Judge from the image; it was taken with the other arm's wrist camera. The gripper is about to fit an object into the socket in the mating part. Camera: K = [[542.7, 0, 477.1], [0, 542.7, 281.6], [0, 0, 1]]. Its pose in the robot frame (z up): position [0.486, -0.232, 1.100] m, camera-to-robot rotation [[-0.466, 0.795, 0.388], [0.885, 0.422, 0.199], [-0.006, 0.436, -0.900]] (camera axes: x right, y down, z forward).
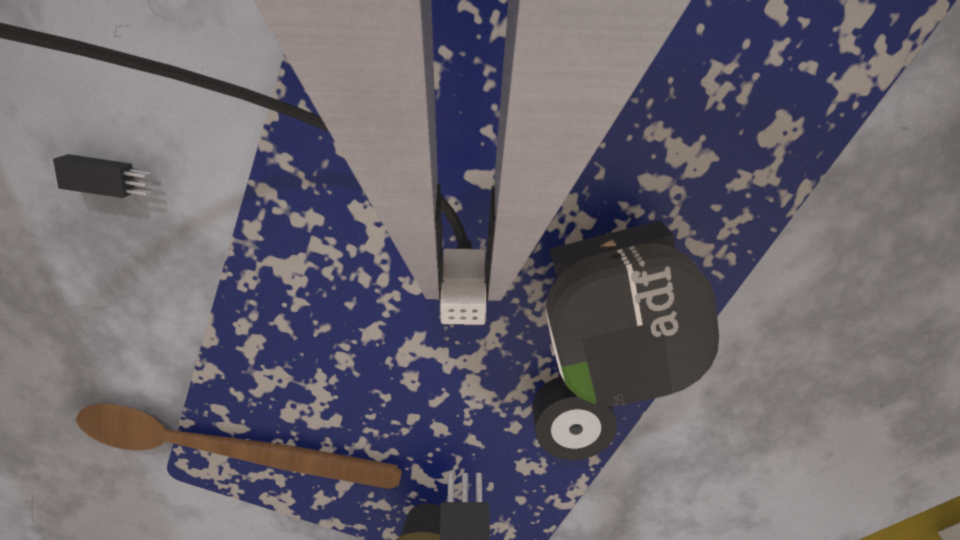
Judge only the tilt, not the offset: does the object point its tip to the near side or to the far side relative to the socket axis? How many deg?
Far side, 1 deg
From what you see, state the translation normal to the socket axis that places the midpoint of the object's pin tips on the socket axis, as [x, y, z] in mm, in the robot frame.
[-6.2, -4.5, 3.3]
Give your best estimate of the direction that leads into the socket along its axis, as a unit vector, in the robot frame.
[-0.35, -0.19, -0.92]
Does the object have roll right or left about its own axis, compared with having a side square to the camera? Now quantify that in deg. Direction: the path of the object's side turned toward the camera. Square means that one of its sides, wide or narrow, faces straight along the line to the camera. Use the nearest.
0 deg
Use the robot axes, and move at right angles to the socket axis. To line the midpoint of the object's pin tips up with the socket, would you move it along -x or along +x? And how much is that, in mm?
-x, 6 mm
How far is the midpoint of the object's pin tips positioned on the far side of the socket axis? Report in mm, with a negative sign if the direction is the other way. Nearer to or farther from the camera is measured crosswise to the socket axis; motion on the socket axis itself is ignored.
8
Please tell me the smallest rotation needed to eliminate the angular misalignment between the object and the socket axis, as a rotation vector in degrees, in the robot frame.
[0, 1, 0]
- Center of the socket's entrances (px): (463, 315)
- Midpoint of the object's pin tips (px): (464, 476)
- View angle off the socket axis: 53 deg
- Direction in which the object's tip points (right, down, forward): [-0.01, -0.75, 0.66]
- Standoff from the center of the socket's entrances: 45 mm
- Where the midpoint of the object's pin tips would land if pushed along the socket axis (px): (467, 331)
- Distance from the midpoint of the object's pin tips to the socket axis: 8 mm
